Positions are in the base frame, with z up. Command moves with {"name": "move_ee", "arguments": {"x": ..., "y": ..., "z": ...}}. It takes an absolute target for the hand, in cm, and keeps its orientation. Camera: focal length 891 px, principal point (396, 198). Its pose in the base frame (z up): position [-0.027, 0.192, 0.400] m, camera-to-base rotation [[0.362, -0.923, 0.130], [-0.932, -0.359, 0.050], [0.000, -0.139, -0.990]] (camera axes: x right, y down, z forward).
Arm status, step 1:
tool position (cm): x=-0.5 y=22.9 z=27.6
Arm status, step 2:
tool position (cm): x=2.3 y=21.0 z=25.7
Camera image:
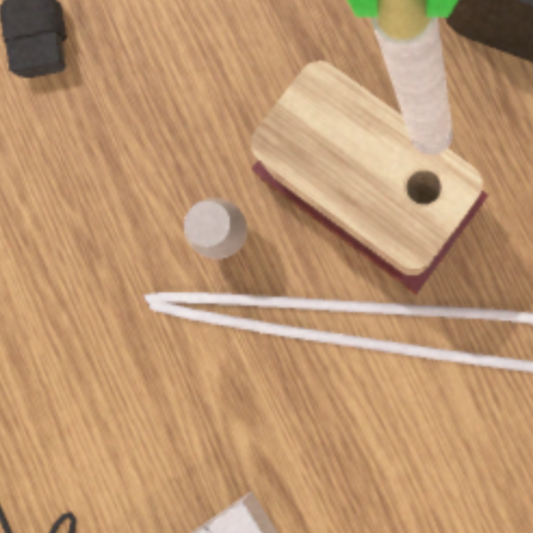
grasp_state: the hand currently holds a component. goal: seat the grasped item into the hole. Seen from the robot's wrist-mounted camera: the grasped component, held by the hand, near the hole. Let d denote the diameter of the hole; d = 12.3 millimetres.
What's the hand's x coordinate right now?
2.3 cm
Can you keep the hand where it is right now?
{"name": "move_ee", "arguments": {"x": 2.3, "y": 21.0, "z": 25.7}}
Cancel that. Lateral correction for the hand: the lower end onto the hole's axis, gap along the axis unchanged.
{"name": "move_ee", "arguments": {"x": 2.1, "y": 20.9, "z": 25.7}}
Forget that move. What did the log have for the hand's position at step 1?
x=-0.5 y=22.9 z=27.6
